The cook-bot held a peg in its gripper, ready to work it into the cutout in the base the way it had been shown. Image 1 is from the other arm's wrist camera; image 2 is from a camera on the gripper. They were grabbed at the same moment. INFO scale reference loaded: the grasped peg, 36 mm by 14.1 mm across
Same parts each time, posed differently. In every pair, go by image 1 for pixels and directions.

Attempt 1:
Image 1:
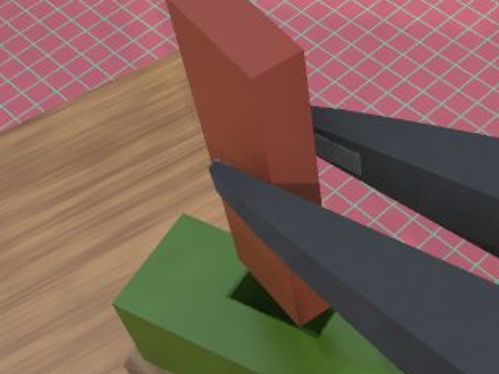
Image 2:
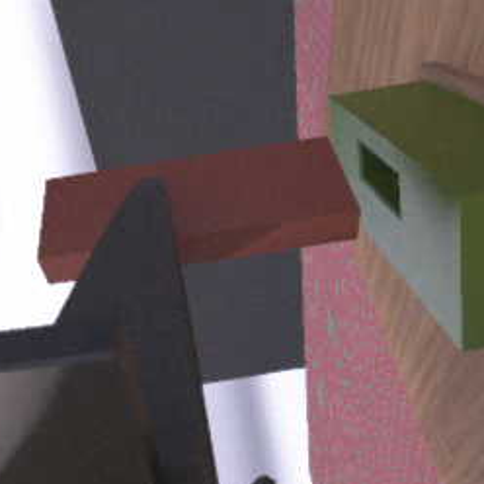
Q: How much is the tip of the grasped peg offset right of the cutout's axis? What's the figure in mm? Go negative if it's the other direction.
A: 2.2
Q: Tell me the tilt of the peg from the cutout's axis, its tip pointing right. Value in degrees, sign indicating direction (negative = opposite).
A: 0
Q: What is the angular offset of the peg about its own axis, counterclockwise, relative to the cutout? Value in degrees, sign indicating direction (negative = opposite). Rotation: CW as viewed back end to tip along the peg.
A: -24
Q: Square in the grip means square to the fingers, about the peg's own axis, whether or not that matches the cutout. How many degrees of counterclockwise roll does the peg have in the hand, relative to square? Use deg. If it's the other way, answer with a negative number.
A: -16
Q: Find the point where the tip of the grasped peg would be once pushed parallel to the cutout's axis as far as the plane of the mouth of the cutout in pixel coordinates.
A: [289, 302]

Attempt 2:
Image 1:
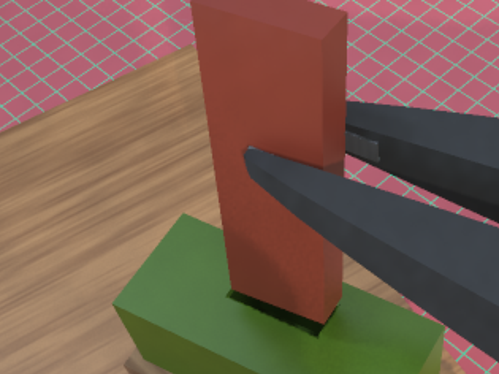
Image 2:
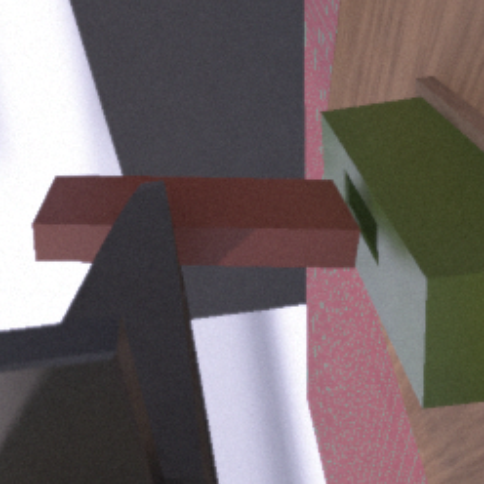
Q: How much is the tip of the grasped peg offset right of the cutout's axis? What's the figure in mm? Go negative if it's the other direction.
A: 1.9
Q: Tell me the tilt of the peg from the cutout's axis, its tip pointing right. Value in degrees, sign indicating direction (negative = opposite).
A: -6
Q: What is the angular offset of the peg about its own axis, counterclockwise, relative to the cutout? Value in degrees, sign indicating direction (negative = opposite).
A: 3
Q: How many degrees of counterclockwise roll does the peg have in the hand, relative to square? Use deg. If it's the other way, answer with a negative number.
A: 3
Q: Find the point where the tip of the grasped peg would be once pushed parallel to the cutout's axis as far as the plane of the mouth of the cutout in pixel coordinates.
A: [288, 303]

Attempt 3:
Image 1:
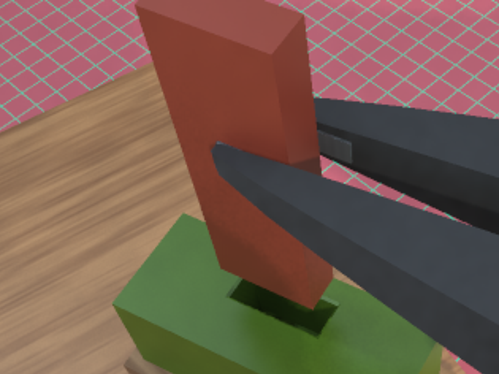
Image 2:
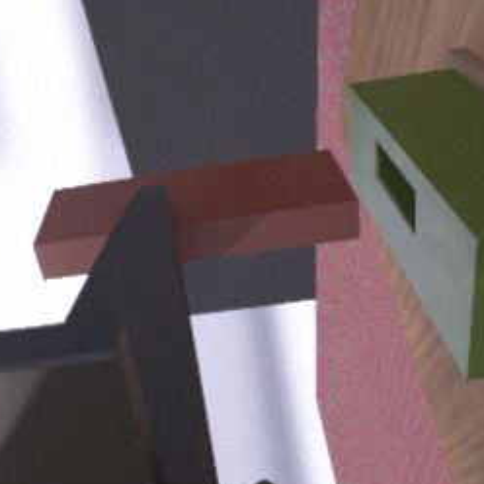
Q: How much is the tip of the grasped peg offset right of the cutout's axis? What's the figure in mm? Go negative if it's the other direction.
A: 0.0
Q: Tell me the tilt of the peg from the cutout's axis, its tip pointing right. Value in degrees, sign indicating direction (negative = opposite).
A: 0
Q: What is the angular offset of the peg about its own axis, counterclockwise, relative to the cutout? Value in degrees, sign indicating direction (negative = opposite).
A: 0
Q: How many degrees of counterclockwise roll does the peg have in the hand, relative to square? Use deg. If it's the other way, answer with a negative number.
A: 0
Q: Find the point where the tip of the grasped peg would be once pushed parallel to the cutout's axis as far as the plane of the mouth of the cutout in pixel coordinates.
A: [282, 299]

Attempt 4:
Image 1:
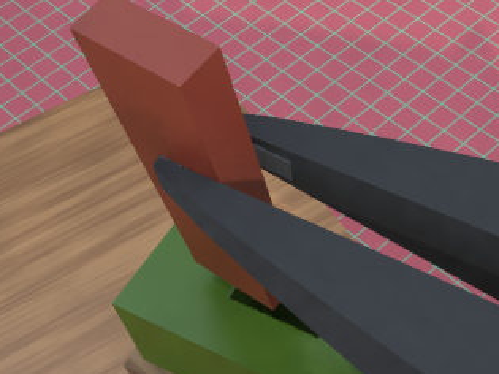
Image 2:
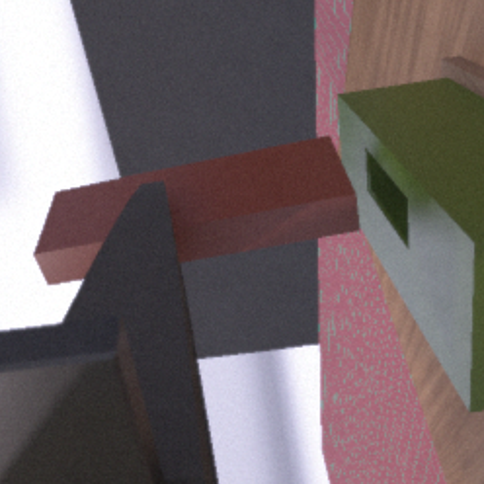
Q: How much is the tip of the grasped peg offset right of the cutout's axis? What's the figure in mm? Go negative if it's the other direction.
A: -9.9
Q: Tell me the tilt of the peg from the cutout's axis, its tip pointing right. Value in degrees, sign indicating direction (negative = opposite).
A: 5
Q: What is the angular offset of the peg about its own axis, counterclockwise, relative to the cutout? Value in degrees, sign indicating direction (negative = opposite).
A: -9
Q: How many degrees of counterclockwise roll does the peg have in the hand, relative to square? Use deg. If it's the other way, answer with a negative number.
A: -4
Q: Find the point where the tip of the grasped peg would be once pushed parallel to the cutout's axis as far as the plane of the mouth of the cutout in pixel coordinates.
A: [250, 285]
